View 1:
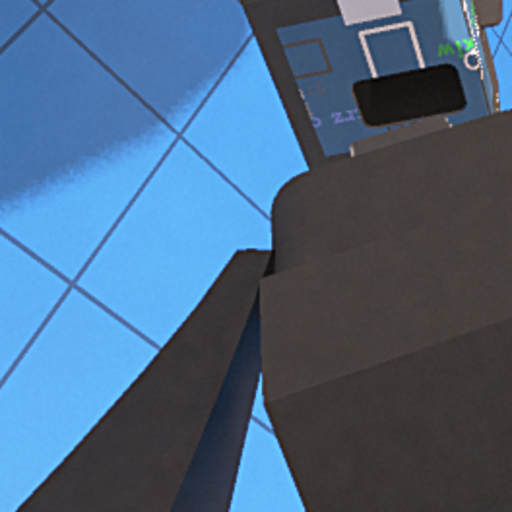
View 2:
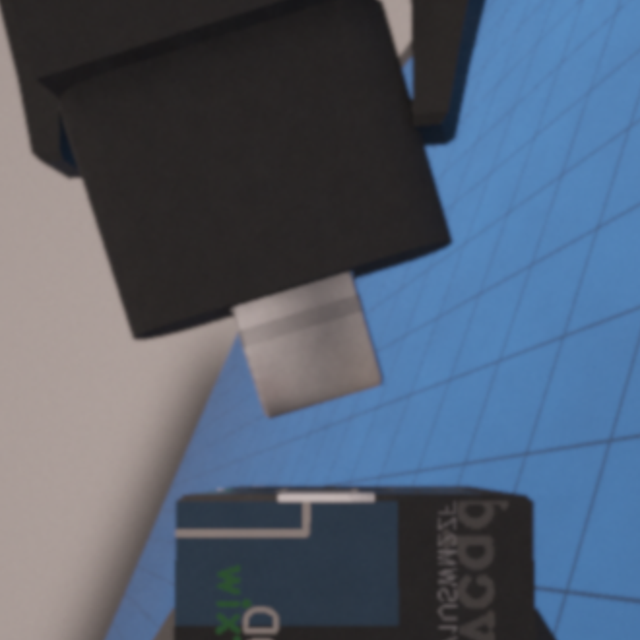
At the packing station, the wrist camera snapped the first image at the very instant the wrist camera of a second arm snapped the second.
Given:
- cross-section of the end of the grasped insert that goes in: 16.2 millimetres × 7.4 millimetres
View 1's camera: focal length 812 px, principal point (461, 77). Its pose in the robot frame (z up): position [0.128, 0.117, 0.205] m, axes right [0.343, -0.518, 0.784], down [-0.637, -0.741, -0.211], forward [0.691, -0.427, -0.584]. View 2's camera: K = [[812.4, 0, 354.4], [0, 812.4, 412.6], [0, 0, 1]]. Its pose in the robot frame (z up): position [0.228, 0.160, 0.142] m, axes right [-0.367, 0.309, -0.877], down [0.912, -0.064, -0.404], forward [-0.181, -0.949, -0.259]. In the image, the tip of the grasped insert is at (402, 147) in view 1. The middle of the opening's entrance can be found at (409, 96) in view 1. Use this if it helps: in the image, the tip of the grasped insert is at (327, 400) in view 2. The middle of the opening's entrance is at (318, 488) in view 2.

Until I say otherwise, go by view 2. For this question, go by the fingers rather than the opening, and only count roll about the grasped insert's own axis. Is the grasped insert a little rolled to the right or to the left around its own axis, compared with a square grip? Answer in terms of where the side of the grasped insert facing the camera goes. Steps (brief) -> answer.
Across its tip, its midline runs from (271, 417) to (383, 383)
Square in the fingers, that would run from (274, 416) to (381, 384)
So it's rolled about 13° to the right
Final answer: right
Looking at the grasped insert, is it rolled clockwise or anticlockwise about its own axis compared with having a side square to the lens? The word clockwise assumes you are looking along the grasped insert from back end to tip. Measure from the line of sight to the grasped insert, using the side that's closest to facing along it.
clockwise
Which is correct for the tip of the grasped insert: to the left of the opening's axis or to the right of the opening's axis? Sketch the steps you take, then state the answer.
Tip at (327, 400), opening at (318, 488)
Gap along the axis ≈ 11.5 mm
Pushed straight in, it lands at (326, 488)
Its miss has a component of 8.4 px to the right
Scale that way ≈ 7.74 px/mm
Offset = 8.4 / 7.74 = 1.1 mm
Final answer: right
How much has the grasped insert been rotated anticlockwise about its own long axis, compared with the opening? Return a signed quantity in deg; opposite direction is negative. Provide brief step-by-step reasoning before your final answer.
Across its tip, its midline runs from (271, 417) to (383, 383)
Matched to the opening, that would run from (271, 417) to (382, 383)
So it's rolled about 2° clockwise
Final answer: -2
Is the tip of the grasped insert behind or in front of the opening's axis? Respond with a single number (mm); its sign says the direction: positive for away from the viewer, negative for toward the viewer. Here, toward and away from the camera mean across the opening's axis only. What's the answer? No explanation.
2.3
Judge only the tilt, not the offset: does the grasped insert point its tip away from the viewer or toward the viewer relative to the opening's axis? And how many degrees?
away, 7 deg
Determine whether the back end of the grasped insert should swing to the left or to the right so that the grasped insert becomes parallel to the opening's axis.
right
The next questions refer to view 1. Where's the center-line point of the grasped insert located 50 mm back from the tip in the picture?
(484, 334)
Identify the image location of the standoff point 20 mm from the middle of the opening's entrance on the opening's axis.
(400, 166)
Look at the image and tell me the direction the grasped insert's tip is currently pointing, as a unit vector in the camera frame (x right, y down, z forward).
[-0.24, -0.32, 0.92]
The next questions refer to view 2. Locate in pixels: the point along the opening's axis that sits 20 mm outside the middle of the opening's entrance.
(319, 333)
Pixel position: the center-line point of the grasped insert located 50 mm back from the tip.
(212, 27)
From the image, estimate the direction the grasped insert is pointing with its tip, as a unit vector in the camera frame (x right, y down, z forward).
[0.29, 0.95, 0.06]
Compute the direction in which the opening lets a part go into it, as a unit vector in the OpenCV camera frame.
[0.00, 1.00, -0.07]
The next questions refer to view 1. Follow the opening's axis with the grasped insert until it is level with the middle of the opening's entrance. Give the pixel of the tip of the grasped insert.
(407, 109)
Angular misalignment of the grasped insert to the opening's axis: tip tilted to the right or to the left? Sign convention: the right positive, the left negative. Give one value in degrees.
-13
